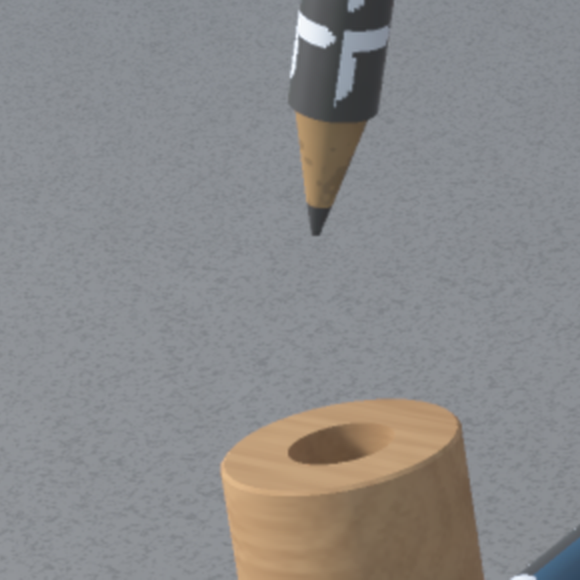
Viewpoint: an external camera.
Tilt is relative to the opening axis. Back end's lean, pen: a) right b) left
a
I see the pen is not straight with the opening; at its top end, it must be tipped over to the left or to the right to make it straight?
It must be tipped to the left.
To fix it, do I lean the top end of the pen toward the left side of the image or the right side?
Left side
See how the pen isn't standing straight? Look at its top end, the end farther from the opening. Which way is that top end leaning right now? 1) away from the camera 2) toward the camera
2
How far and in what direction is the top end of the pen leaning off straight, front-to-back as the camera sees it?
9° toward the camera
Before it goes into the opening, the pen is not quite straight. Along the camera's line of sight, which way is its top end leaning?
Toward the camera
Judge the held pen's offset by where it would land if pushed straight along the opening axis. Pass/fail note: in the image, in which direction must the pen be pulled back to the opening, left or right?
Left
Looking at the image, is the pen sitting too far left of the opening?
No
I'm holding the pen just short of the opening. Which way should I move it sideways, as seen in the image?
Left.
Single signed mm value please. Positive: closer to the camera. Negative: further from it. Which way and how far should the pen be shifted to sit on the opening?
-16.7
